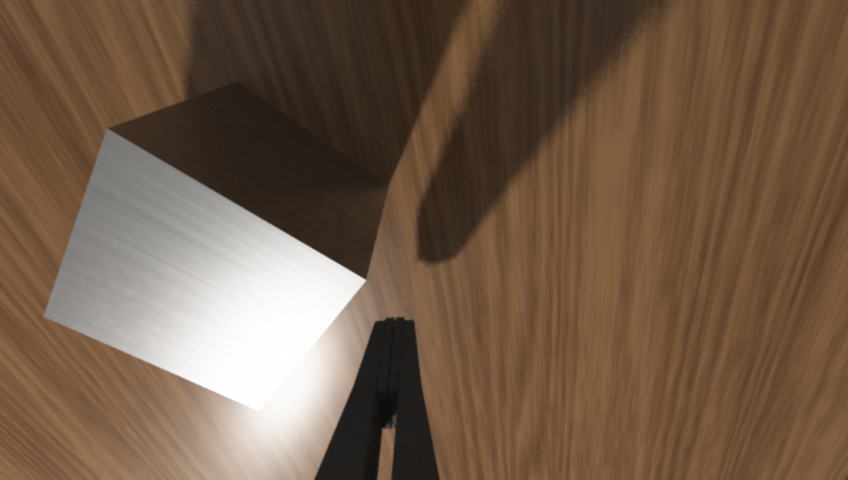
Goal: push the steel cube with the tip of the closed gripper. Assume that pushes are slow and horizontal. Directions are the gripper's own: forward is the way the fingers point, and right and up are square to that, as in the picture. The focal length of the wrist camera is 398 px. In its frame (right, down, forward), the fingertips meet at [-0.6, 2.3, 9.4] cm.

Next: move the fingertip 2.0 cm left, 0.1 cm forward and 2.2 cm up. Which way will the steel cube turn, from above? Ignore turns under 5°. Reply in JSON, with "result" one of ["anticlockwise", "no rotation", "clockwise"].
{"result": "no rotation"}

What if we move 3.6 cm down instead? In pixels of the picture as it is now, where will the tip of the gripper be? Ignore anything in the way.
[406, 425]

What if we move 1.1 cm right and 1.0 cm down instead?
[443, 363]

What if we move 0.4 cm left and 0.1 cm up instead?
[380, 333]

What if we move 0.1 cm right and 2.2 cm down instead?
[405, 395]
